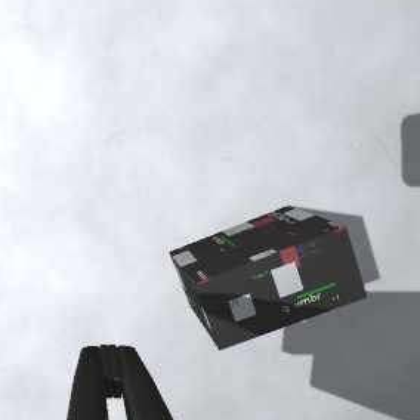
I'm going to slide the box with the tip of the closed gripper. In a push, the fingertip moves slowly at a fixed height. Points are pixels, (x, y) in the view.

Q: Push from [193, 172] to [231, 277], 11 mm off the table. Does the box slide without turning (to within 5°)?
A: No.
